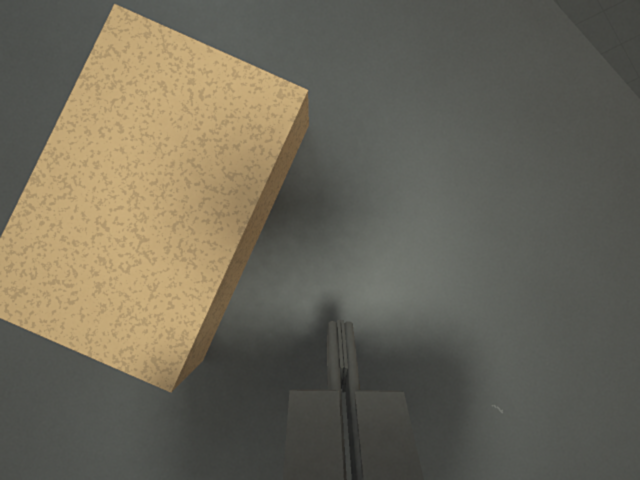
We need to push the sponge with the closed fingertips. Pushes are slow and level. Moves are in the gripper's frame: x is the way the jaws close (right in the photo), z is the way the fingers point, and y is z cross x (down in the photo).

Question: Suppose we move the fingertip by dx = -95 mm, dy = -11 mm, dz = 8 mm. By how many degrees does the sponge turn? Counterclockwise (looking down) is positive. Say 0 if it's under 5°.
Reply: -39

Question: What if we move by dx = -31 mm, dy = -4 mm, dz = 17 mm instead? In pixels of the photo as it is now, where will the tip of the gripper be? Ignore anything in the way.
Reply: (255, 288)

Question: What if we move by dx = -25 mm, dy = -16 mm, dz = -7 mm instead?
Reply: (260, 314)

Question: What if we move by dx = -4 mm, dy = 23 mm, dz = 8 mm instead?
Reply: (325, 355)
